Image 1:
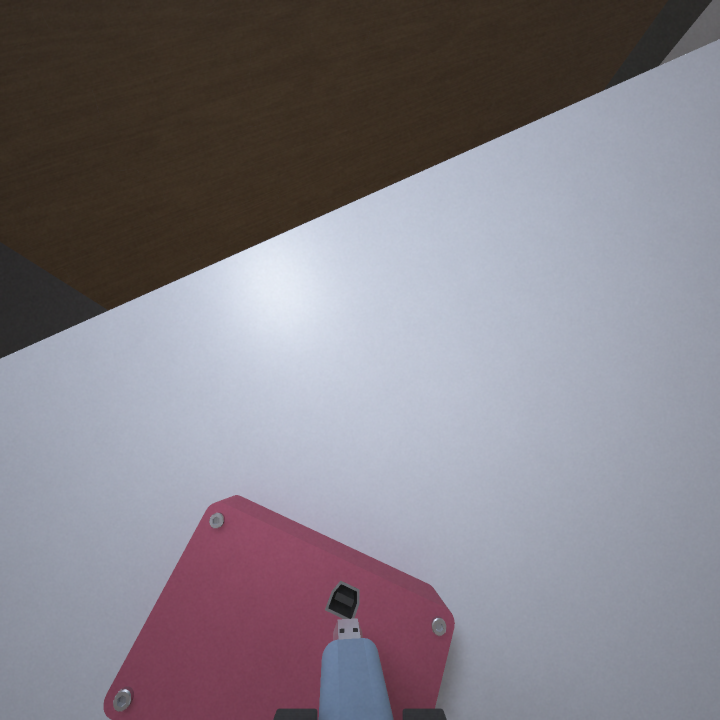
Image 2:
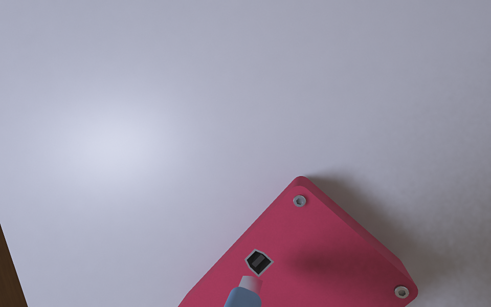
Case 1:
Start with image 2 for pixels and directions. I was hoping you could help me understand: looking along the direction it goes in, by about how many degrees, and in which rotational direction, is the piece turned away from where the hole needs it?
23° counterclockwise
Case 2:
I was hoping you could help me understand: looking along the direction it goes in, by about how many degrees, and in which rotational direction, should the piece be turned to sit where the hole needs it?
23° clockwise
